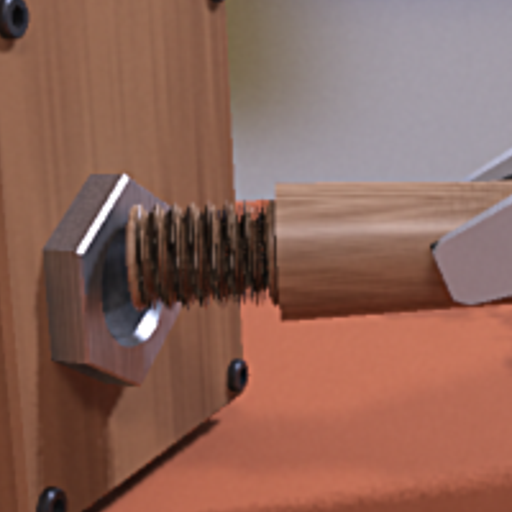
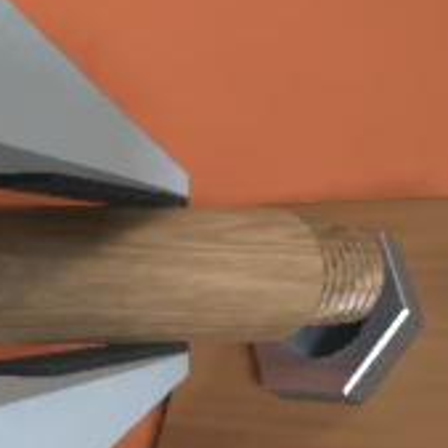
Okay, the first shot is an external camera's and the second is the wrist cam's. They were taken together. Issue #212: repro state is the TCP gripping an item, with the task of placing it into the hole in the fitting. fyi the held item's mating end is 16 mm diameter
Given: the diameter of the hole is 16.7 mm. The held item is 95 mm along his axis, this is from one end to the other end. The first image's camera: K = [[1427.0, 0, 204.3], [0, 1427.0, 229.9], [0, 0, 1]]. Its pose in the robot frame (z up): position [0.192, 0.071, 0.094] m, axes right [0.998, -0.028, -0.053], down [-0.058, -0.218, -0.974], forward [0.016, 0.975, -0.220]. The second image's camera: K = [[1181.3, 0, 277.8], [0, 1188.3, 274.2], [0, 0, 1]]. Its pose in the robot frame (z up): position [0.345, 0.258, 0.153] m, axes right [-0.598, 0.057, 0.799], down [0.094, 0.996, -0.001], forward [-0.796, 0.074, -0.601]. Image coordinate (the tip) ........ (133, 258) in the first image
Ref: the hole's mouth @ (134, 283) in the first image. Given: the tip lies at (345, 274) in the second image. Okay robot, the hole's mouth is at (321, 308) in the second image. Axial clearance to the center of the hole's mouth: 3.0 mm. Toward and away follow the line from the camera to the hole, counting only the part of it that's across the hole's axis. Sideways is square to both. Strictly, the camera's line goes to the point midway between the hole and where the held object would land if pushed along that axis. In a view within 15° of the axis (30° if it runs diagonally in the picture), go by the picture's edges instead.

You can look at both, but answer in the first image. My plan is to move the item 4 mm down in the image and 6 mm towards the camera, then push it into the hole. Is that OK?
Not yet. That move goes the wrong way. Tilt the item's rear end 7 deg down in the image and 22 deg towards the camera, pivoting on its tip. Shift the item 4 mm down in the image and 6 mm away from the camera. Then slide it straight in.

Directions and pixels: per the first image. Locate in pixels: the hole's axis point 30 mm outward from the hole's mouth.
(320, 298)

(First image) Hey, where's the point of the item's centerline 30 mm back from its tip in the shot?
(341, 249)

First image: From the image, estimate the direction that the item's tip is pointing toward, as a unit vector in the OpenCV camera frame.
[-1.00, 0.04, 0.08]

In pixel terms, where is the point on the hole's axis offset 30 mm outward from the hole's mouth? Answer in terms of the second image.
(215, 233)

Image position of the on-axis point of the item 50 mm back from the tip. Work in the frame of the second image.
(133, 274)

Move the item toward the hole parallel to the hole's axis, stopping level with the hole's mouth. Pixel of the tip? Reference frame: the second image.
(354, 281)

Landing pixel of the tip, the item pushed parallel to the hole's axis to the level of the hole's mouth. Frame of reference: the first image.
(115, 257)

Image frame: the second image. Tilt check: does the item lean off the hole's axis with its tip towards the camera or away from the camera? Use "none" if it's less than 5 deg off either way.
away

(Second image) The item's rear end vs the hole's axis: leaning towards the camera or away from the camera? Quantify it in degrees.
towards, 12 deg
